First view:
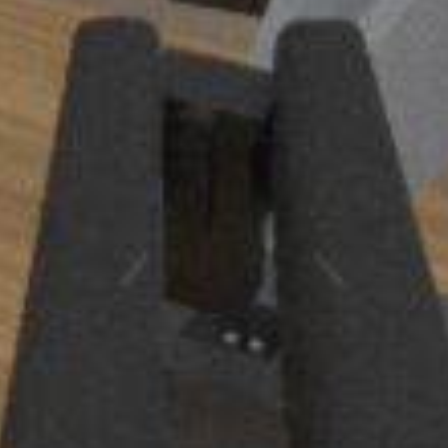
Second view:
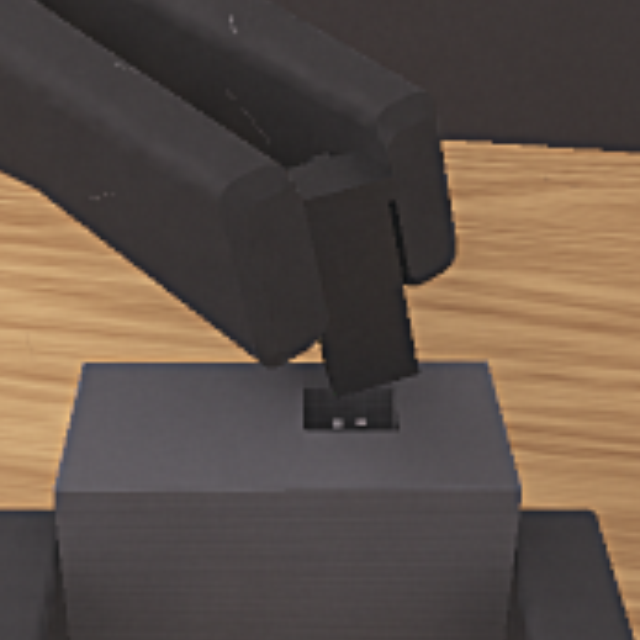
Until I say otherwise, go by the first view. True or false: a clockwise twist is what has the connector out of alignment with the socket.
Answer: False
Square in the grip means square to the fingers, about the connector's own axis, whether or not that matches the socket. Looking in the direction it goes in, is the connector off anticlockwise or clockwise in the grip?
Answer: clockwise
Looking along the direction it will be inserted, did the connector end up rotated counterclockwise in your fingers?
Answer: No
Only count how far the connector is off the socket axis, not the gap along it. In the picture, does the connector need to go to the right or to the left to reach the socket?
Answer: It needs to go to the right.
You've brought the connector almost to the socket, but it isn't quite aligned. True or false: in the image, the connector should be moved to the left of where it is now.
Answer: False
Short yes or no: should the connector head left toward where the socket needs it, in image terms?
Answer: No
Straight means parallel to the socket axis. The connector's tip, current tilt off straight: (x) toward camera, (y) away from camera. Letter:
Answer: y
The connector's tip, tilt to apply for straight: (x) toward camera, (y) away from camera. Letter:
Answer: x
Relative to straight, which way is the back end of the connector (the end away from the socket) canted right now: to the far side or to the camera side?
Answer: Camera side
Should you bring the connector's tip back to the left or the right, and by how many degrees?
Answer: The right, 9°
